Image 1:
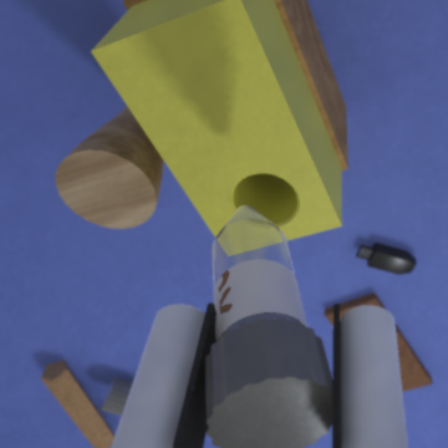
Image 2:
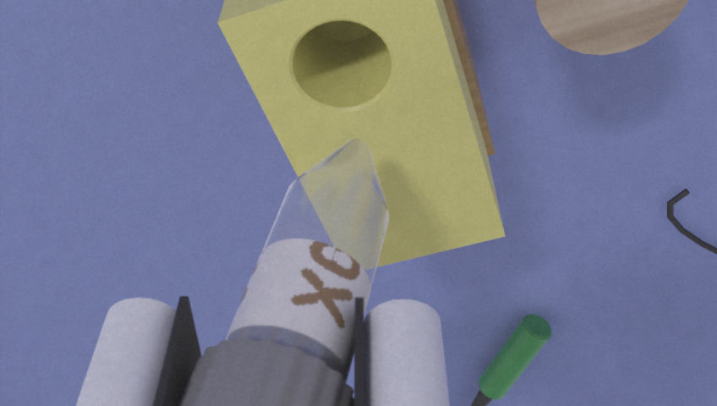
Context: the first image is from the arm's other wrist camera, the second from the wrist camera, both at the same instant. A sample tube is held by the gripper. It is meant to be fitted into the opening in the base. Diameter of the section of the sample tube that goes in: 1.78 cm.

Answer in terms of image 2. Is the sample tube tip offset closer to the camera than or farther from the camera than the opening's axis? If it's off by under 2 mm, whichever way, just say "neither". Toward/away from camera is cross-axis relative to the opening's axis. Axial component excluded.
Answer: Farther
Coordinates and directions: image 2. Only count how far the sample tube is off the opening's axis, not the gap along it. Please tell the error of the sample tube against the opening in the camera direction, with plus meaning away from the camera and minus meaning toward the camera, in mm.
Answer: +7.8 mm
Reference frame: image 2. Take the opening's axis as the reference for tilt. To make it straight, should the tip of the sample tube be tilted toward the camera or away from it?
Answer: The tip should be tilted 4.6° away from the camera.
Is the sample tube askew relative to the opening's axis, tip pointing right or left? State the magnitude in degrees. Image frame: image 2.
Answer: Right, 12.4°
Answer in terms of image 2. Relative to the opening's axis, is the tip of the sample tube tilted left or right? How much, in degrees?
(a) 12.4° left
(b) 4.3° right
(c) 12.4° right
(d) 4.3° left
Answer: c
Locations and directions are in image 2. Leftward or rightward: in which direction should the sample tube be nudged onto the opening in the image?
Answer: Leftward
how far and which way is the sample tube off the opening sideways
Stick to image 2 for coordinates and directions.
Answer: 3.3 mm right
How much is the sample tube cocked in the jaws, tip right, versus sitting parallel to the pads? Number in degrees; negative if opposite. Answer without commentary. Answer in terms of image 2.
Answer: 12.5
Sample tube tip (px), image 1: (244, 212)
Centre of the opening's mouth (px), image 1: (265, 201)
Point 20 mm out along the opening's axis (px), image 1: (257, 247)
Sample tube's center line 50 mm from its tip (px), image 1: (266, 360)
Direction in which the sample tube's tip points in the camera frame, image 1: [-0.22, -0.59, 0.78]
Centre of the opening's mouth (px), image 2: (341, 67)
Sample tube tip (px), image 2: (357, 148)
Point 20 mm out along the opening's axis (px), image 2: (339, 128)
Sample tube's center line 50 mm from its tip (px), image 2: (277, 386)
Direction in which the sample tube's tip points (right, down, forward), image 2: [0.22, -0.70, 0.68]
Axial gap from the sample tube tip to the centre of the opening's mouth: 14.9 mm
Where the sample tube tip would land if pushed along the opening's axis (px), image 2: (357, 102)
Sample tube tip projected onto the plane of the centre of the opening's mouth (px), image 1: (251, 179)
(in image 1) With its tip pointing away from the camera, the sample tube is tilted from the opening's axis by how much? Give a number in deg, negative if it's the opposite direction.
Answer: 7.2
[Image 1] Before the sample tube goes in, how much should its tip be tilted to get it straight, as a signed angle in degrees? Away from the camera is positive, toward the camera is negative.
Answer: -7.2°
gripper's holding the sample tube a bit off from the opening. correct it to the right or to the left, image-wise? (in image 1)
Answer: to the right
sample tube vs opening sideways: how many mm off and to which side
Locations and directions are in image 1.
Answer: 4.9 mm, left
